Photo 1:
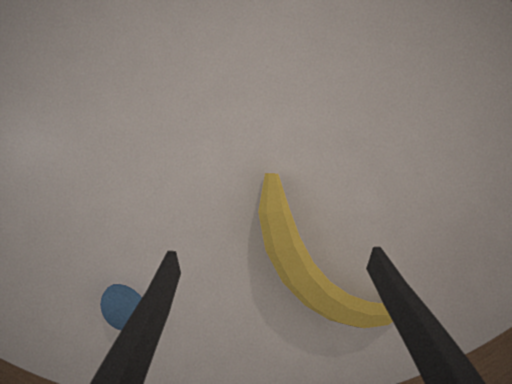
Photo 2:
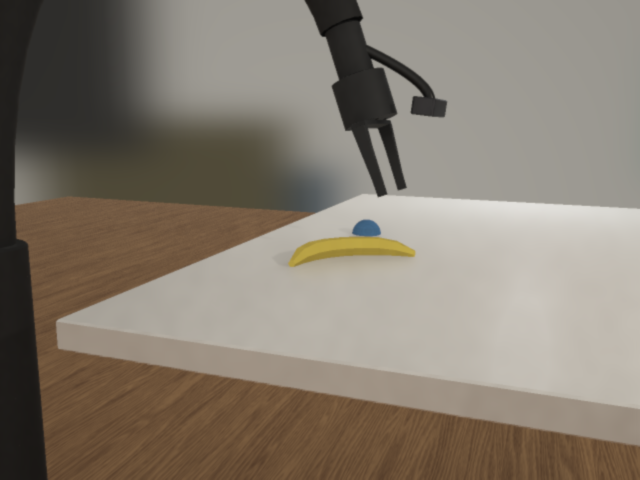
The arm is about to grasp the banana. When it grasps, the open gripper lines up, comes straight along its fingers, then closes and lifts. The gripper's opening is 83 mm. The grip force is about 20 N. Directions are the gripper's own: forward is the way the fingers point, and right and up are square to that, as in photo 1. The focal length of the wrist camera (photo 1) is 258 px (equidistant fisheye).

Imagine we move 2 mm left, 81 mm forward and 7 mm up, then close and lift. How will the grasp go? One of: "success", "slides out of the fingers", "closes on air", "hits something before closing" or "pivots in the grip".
slides out of the fingers

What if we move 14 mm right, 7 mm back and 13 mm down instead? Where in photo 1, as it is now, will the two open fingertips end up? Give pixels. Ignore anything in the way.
[212, 295] and [392, 285]

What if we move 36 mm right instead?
[264, 264] and [430, 251]

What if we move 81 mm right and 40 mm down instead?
[346, 313] and [457, 291]

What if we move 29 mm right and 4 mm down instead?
[248, 271] and [417, 259]
